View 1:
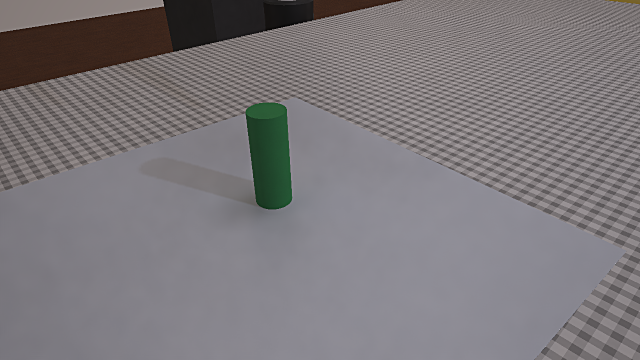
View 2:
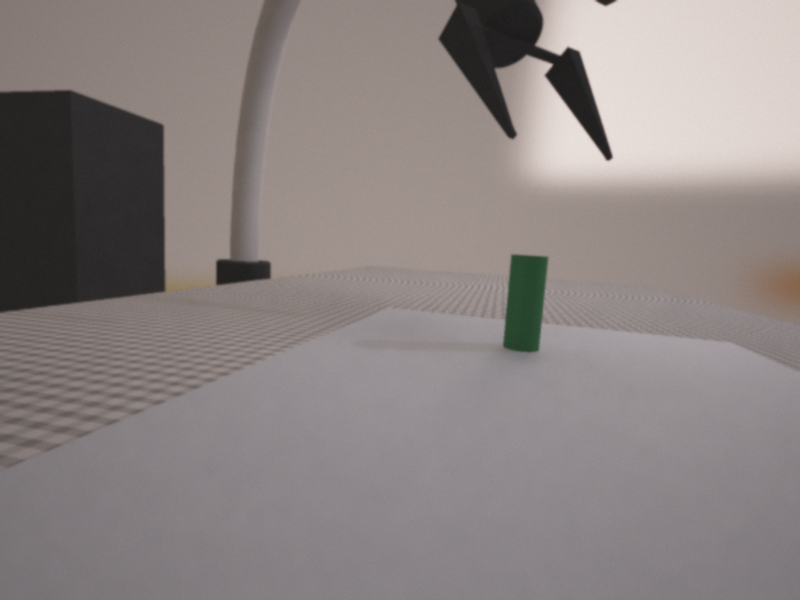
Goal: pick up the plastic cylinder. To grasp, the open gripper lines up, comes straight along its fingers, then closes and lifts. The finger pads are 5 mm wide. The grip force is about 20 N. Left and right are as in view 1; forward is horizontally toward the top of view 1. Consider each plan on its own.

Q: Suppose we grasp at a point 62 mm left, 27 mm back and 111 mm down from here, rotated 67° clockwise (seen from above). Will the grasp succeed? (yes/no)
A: no

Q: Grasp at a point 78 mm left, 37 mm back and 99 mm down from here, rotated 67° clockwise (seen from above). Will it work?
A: Yes

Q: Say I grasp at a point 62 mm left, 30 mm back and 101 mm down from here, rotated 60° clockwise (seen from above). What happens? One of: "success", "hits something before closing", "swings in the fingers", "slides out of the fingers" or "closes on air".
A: slides out of the fingers

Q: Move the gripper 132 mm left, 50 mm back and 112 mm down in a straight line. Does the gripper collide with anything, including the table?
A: Yes

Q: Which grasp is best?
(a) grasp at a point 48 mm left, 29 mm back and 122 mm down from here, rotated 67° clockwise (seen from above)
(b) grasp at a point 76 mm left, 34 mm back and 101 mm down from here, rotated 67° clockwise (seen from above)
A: (b)

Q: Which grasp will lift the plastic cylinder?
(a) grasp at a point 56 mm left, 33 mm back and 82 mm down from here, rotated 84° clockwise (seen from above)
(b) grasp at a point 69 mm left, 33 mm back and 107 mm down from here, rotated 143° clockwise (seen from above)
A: (b)
